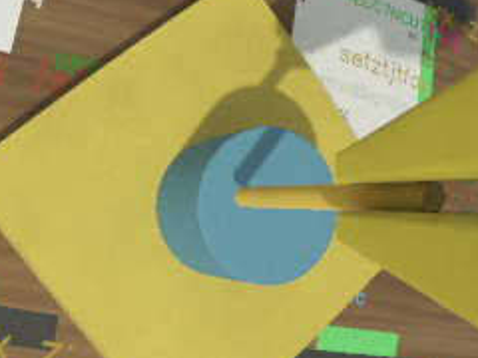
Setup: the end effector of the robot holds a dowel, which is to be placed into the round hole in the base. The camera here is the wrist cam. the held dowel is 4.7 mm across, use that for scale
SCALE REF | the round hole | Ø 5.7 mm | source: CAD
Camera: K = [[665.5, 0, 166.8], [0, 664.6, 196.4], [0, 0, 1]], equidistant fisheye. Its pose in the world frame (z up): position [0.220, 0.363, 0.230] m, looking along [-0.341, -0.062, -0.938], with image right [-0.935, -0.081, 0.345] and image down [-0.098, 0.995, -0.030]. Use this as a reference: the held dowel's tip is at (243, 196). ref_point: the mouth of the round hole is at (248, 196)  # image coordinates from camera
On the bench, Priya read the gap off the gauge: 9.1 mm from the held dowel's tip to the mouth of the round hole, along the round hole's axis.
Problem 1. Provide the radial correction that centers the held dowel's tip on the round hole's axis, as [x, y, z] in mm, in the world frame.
[-6.0, -1.1, 0.0]
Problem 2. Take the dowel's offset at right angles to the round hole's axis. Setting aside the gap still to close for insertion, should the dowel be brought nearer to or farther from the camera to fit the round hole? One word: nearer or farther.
farther
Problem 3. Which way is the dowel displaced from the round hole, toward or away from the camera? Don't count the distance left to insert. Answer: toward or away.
toward
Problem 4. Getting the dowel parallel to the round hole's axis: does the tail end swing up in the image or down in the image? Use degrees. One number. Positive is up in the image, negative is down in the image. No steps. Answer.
2
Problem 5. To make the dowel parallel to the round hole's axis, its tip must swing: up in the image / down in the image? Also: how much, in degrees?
down, 2°
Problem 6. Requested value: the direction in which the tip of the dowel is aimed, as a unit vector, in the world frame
[0.00, -0.03, -1.00]
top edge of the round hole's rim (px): (247, 184)
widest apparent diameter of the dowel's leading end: 20 px
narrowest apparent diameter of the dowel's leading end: 18 px
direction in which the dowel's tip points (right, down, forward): [-0.35, 0.00, 0.94]
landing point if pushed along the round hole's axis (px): (226, 198)
